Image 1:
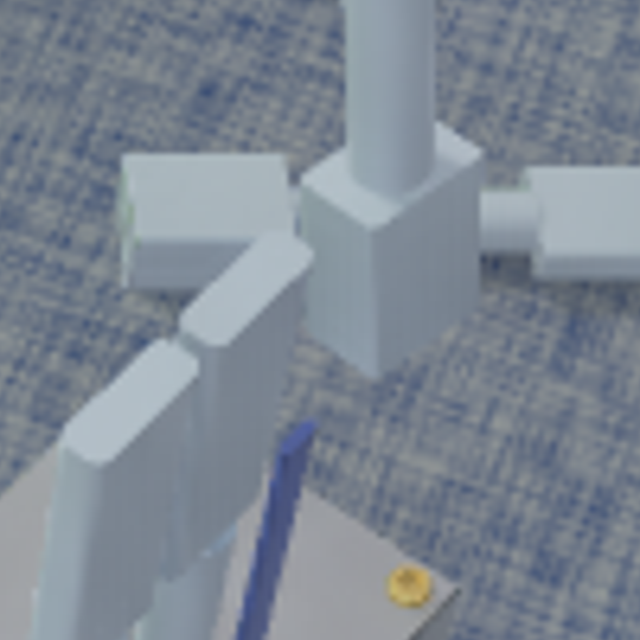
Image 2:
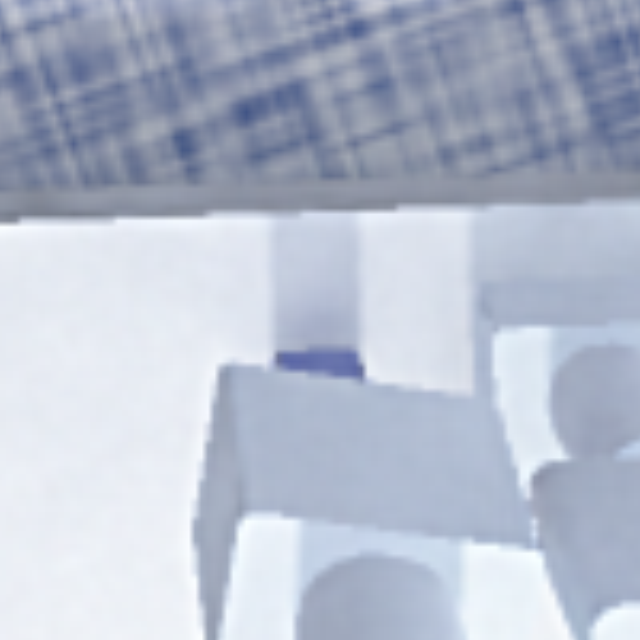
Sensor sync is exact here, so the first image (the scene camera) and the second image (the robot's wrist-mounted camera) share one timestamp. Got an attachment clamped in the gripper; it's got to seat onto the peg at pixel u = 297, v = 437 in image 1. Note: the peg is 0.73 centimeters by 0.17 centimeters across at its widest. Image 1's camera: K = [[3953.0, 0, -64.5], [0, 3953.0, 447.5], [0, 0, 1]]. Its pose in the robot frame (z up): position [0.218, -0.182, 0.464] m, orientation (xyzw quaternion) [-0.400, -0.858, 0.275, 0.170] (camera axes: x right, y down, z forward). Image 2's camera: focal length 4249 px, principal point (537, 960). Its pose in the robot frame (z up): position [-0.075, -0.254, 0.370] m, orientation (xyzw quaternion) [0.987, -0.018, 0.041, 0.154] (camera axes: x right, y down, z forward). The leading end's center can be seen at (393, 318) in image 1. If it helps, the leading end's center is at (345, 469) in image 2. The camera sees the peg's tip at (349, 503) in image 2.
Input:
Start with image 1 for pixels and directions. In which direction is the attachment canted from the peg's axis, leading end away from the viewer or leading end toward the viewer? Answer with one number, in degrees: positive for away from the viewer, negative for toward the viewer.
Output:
-3

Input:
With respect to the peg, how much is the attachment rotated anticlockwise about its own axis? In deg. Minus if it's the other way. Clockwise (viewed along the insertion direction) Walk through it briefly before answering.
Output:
Across its leading end, its midline runs from (338, 357) to (446, 280)
Matched to the peg, that would run from (350, 363) to (435, 274)
So it's rolled about 11° clockwise
So: -11

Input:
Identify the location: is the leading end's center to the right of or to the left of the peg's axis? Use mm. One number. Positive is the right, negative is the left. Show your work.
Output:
Leading end at (393, 318), peg at (297, 437)
Gap along the axis ≈ 28.8 mm
Pushed straight on, it lands at (355, 465)
Its miss has a component of 63.0 px to the right
Scale that way ≈ 8.04 px/mm
Offset = 63.0 / 8.04 = 7.8 mm
So: +7.8

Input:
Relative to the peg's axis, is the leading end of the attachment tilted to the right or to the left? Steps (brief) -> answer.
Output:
Leading end at (393, 318)
30 mm back along its center line: (390, 132)
If it were straight, that would be at (436, 150)
The difference has a component of 48.5 px to the left
At about 8.88 px/mm, that's 48.5 / 8.88 = 5.5 mm
Its tail end leans asin(5.5 / 30) = 11° that way, so its leading end points to the right
So: right
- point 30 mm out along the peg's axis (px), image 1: (333, 283)
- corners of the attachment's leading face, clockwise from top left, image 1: (302, 331), (409, 255), (483, 306), (375, 383)
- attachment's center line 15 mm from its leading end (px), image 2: (364, 563)
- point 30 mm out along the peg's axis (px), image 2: (370, 597)
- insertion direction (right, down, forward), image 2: [-0.09, -0.30, 0.95]
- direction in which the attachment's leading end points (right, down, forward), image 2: [-0.12, -0.47, 0.87]
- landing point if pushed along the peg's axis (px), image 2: (326, 390)
